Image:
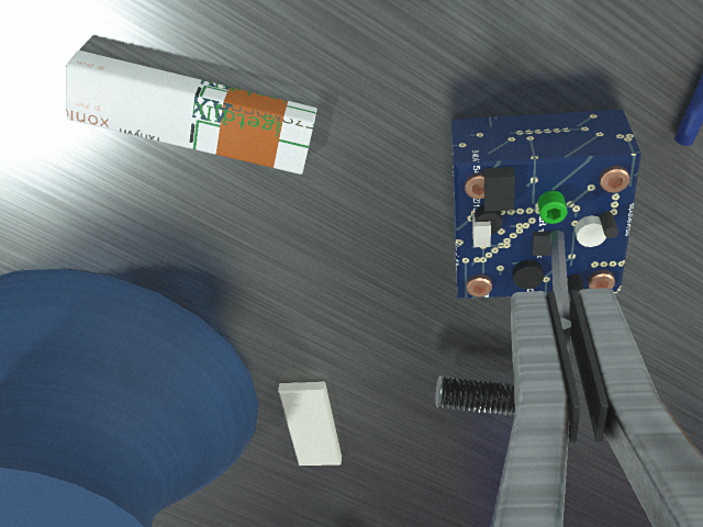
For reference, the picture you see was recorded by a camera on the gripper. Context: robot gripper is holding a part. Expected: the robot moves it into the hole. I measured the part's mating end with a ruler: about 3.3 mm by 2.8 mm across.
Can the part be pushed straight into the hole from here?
Not yet. Swing the part's back end 5° right, pivoting on its tip. Shift the part 2.7 mm to the near side. Then slide it straight in.
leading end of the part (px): [556, 234]
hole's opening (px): [553, 214]
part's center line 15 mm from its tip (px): [559, 278]
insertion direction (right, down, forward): [0.07, -0.64, 0.77]
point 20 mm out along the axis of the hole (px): [566, 270]

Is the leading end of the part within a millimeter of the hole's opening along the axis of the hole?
no
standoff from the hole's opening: 4.3 mm
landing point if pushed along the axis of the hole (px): [554, 223]
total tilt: 5°
